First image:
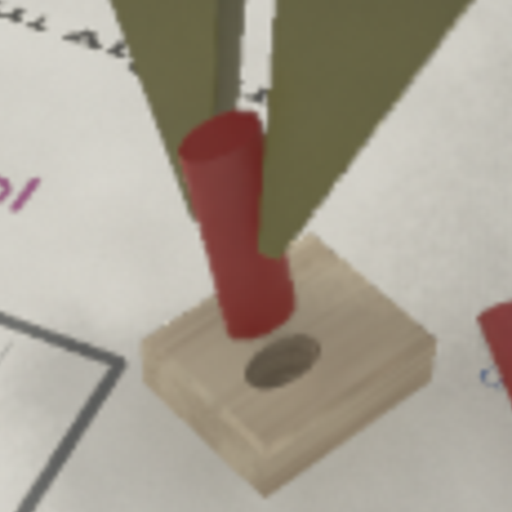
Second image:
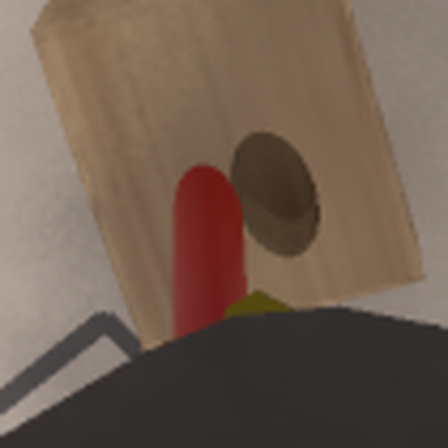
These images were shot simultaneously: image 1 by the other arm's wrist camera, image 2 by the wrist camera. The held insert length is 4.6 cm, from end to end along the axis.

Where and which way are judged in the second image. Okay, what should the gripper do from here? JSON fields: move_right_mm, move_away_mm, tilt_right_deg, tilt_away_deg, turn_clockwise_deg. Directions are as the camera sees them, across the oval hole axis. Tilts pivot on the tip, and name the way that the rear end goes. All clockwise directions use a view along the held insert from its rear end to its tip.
{"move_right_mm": 6.3, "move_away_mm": -1.4, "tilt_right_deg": -5, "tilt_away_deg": -10, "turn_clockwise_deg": -10}
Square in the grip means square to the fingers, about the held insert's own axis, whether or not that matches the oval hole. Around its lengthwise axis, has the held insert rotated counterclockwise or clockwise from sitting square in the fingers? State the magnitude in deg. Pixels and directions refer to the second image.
clockwise, 27.9°
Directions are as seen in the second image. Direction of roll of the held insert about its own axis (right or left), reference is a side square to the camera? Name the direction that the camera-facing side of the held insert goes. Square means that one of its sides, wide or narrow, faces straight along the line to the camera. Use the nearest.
left
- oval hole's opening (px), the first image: (282, 361)
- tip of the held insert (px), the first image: (261, 317)
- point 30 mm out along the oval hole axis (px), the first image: (286, 230)
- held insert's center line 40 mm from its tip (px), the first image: (225, 160)
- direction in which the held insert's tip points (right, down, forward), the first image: [0.10, 0.48, 0.87]
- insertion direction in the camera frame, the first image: [-0.03, 0.59, 0.80]
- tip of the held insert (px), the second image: (208, 218)
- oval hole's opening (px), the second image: (275, 195)
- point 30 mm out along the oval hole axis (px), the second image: (268, 332)
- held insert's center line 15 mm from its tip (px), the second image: (210, 309)
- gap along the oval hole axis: 4.2 mm
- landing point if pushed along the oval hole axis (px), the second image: (211, 201)
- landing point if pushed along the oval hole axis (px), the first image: (261, 334)
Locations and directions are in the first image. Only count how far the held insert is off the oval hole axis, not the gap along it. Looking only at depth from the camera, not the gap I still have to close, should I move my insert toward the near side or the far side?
Toward the near side.
